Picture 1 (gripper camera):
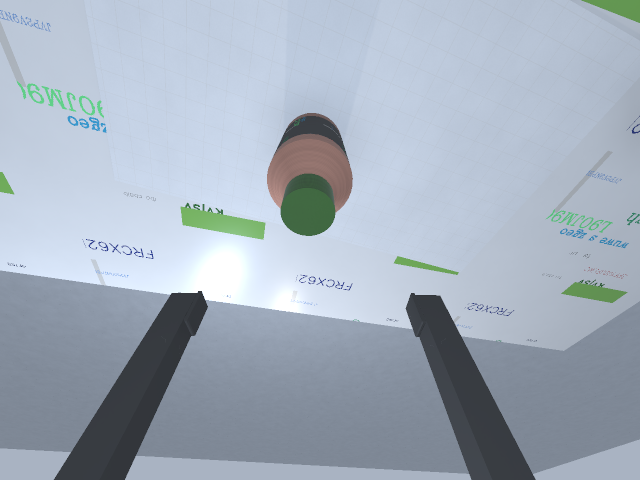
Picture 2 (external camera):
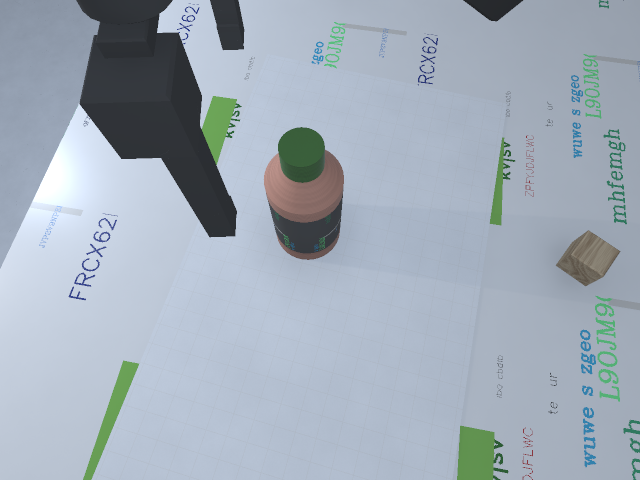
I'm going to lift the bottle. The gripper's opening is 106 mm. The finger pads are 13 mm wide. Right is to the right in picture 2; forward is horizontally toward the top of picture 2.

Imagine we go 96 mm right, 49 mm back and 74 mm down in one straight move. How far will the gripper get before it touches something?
All the way
